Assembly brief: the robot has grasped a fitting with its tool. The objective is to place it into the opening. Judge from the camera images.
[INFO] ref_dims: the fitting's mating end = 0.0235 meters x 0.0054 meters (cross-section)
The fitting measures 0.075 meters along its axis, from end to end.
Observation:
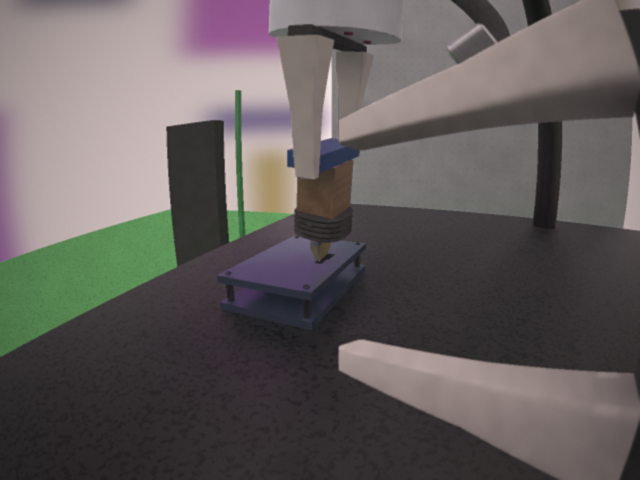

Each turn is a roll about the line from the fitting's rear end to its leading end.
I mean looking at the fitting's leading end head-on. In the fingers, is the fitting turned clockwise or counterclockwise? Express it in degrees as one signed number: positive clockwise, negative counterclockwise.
-5
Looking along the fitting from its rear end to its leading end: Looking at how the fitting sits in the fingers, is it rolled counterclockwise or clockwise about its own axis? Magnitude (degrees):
clockwise, 5°
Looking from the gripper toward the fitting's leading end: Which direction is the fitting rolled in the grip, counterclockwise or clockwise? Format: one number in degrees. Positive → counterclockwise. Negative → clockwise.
-5
